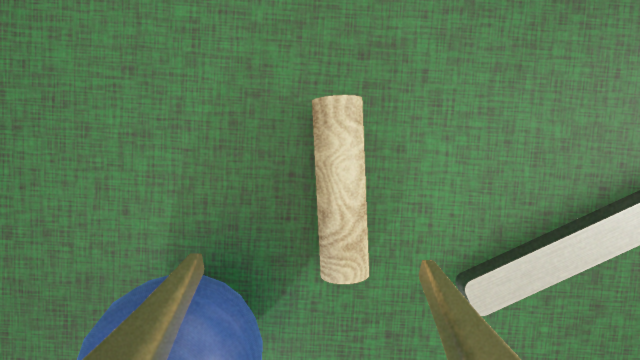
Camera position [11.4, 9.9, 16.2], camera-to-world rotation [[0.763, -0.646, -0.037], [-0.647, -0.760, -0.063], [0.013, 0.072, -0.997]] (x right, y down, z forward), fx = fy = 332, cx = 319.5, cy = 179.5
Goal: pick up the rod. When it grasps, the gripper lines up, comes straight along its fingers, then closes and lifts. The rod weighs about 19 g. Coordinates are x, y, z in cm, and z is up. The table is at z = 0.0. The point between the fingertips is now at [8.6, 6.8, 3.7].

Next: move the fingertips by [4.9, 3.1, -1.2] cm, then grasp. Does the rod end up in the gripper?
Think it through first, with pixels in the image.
Open fingertips: [251, 117] and [455, 124]
Their height above the table: 2.5 cm
Way in: clear.
Between the pads: nothing. They close 0.1 cm short of it.
Answer: No

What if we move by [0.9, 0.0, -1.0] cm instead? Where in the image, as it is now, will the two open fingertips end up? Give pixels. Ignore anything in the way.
[228, 239] and [430, 245]

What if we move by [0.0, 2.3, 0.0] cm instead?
[161, 215] and [381, 222]

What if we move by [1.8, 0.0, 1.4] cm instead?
[229, 240] and [474, 247]

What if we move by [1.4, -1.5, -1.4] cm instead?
[263, 257] and [457, 262]

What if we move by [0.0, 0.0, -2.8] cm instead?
[223, 242] and [401, 248]
